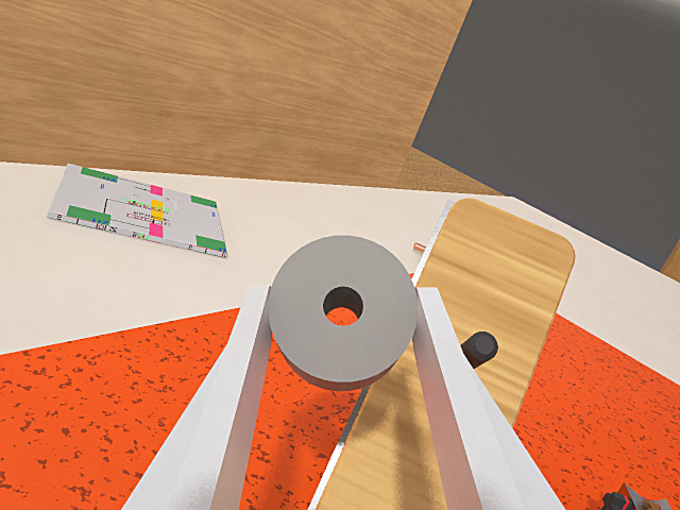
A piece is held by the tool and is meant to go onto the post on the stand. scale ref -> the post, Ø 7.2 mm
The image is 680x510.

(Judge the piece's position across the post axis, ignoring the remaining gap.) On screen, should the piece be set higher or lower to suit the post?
lower
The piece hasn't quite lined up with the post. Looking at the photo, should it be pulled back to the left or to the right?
It should be pulled back to the right.
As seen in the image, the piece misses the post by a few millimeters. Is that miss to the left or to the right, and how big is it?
To the left, 34 mm
